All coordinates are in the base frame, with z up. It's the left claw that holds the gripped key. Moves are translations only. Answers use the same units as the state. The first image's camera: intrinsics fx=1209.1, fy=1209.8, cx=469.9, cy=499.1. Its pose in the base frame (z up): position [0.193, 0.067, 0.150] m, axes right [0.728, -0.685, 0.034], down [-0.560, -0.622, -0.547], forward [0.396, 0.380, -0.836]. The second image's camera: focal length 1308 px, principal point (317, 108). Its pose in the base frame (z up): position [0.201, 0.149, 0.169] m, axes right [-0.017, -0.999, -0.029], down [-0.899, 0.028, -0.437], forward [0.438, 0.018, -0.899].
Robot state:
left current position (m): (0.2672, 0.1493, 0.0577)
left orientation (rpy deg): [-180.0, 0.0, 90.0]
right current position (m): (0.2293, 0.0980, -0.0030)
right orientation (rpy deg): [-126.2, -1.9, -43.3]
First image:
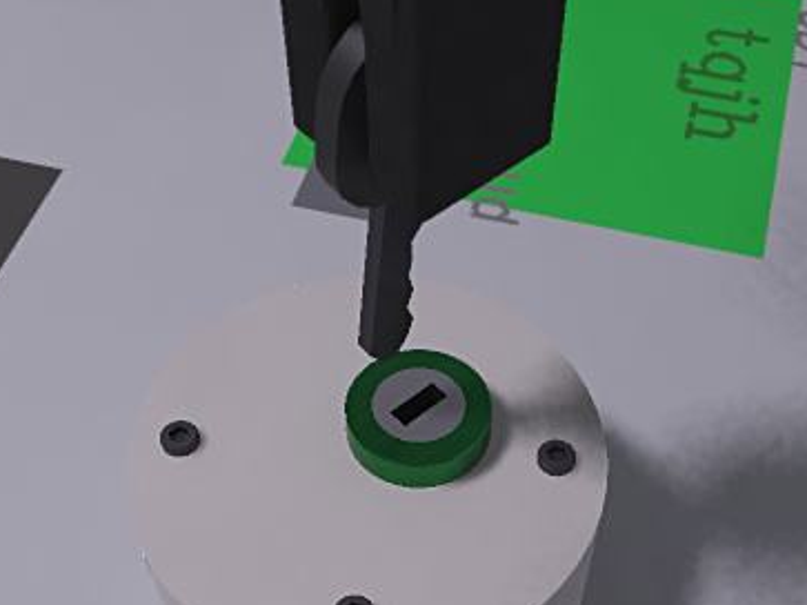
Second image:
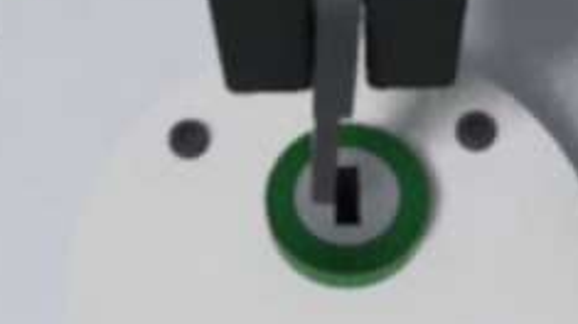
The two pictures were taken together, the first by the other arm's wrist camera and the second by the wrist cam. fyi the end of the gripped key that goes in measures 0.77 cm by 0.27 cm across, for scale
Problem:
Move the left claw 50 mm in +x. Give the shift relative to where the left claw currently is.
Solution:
(0.0500, 0.0000, 0.0000)
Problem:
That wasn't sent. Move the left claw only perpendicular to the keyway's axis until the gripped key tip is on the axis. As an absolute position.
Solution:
(0.2708, 0.1462, 0.0577)
